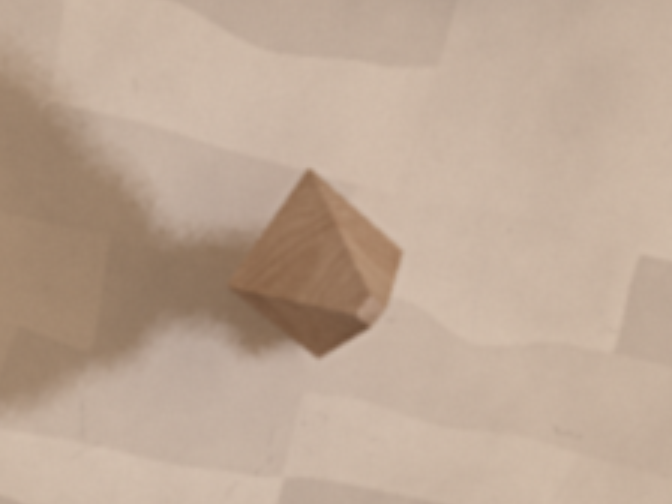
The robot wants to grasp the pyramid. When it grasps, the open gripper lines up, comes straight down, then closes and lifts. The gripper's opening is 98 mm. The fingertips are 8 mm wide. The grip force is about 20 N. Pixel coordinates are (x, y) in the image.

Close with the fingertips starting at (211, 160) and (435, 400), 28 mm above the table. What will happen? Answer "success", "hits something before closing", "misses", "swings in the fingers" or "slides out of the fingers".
success
